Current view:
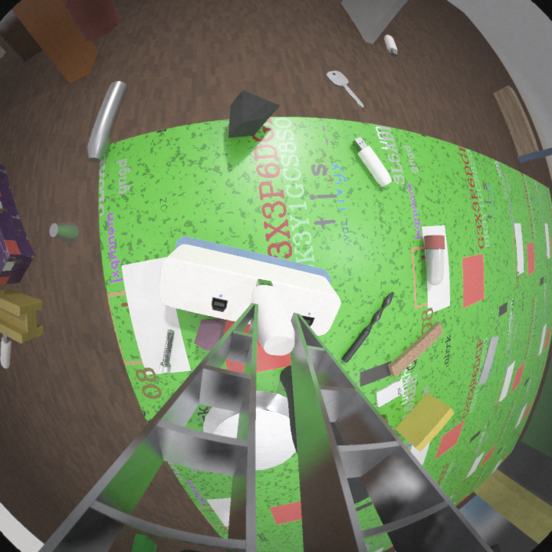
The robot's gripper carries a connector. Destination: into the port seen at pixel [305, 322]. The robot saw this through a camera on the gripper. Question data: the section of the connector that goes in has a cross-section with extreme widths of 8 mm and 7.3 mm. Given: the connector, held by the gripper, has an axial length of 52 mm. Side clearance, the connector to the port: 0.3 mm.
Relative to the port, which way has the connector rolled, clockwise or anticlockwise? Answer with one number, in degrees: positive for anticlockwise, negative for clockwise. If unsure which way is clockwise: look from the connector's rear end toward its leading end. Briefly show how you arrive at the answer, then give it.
Across its leading end, its midline runs from (256, 283) to (269, 286)
Matched to the port, that would run from (256, 283) to (269, 286)
So it's rolled about 0°
Answer: 0
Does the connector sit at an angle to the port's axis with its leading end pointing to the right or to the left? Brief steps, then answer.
Leading end at (262, 285)
50 mm back along its center line: (278, 343)
If it were straight, that would be at (268, 340)
The difference has a component of 9.3 px to the right
At about 2.6 px/mm, that's 9.3 / 2.6 = 3.6 mm
Its rear end leans asin(3.6 / 50) = 4° that way, so its leading end points to the left
Answer: Left
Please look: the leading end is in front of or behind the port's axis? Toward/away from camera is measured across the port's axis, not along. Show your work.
Leading end at (262, 285), port at (305, 322)
Gap along the axis ≈ 6.3 mm
Pushed straight in, it lands at (262, 280)
Its miss has a component of 51.0 px toward the viewer
Scale that way ≈ 1.37 px/mm
Offset = 51.0 / 1.37 = 37.2 mm
Answer: In front
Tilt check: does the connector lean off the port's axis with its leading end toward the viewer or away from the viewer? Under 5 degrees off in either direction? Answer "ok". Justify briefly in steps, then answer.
If it were straight, the connector would be seen about 25° from end-on
It's seen about 28° from end-on
Its rear end leans 28 - 25 = 3° away from the viewer, so its leading end points toward the viewer
Answer: ok
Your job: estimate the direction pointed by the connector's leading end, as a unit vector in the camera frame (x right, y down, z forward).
[-0.17, -0.41, 0.89]
